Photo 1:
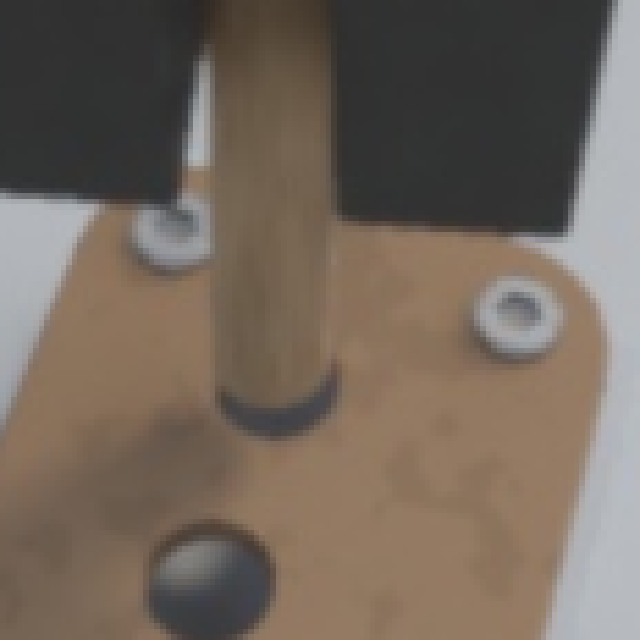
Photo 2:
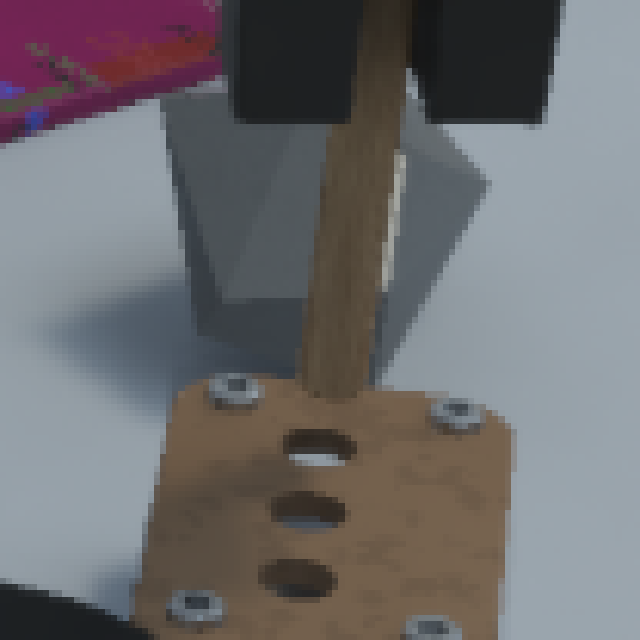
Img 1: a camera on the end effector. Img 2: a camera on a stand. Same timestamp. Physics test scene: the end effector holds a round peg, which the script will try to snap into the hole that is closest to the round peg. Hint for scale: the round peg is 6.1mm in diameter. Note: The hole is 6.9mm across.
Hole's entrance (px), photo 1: (277, 381)
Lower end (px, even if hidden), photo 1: (271, 359)
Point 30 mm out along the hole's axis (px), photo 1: (264, 71)
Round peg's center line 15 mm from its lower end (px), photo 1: (273, 200)
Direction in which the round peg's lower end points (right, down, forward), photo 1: [-0.04, 0.65, 0.75]
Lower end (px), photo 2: (330, 386)
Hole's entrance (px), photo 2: (317, 446)
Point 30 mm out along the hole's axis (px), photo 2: (353, 133)
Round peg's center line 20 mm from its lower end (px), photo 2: (359, 173)
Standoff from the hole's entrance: 7.2 mm
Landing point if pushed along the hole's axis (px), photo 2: (322, 459)
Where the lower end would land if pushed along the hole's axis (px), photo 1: (273, 422)
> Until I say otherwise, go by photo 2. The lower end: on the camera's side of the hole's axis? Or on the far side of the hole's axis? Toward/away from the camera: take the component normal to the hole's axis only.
Camera's side
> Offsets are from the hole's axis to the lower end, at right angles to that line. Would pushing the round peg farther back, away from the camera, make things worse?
No
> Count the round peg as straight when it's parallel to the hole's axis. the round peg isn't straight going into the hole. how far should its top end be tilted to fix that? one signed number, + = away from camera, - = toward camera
-2°
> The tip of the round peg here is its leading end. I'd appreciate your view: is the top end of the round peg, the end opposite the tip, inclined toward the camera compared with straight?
No
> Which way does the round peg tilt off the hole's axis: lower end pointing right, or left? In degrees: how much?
1 degree left
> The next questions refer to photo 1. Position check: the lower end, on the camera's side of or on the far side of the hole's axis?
Camera's side
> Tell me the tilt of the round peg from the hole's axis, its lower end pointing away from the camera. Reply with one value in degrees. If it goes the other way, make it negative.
-1
